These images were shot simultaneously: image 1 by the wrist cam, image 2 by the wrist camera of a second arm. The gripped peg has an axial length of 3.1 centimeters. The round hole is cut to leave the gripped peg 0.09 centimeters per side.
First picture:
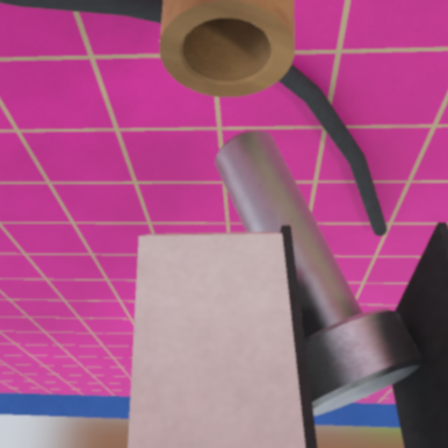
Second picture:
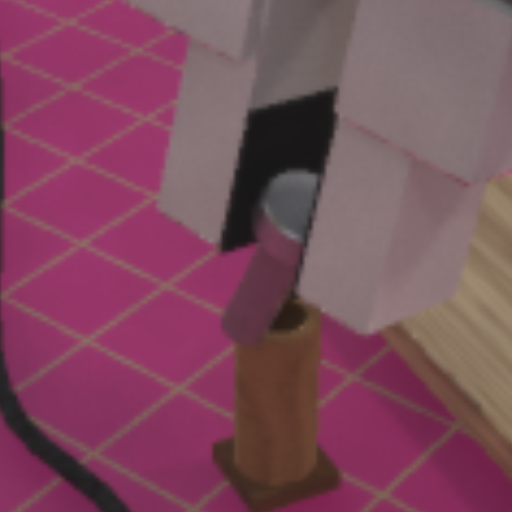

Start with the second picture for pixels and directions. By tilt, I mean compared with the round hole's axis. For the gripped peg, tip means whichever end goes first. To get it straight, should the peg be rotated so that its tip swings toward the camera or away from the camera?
Toward the camera

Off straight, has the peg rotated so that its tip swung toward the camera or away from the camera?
Away from the camera

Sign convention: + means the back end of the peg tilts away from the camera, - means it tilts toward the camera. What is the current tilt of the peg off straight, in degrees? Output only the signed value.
-16

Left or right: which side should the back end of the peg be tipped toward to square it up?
Left

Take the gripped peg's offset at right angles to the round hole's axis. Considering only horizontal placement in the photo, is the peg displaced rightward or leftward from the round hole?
It's displaced leftward.

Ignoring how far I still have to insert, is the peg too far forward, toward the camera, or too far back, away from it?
It's too far forward.

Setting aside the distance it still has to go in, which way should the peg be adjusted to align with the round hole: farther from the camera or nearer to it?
Farther
